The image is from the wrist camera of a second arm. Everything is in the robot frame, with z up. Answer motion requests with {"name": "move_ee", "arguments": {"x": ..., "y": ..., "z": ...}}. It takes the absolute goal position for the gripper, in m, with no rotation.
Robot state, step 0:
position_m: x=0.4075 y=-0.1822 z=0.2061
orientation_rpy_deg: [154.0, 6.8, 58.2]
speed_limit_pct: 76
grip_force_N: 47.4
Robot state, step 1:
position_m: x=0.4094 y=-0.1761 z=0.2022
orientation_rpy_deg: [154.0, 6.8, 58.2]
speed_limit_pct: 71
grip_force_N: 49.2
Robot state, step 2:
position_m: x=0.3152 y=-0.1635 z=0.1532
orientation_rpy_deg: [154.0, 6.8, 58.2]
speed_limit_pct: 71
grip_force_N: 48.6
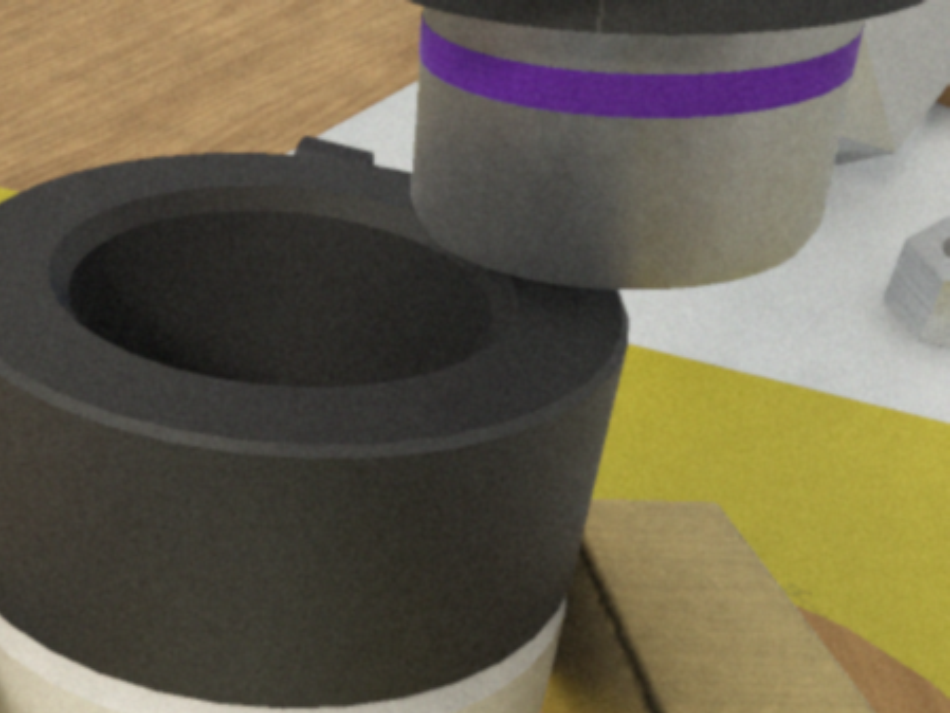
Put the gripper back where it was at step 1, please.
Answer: {"name": "move_ee", "arguments": {"x": 0.4094, "y": -0.1761, "z": 0.2022}}
